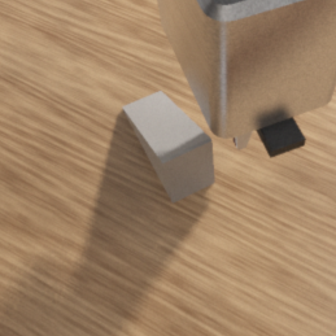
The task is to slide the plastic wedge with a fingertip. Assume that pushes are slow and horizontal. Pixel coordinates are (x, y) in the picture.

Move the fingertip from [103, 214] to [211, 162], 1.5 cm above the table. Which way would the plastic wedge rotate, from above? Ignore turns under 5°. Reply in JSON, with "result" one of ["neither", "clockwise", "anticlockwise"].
{"result": "anticlockwise"}
